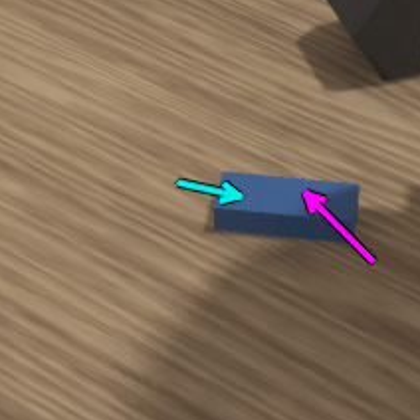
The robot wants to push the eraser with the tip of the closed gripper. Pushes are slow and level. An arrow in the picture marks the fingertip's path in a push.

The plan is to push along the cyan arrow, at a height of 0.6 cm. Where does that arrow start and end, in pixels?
From (179, 182) to (238, 196)

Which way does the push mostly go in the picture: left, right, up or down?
right

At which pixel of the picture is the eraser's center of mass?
(286, 207)

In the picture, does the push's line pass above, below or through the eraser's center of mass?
Through it

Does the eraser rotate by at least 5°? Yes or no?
No
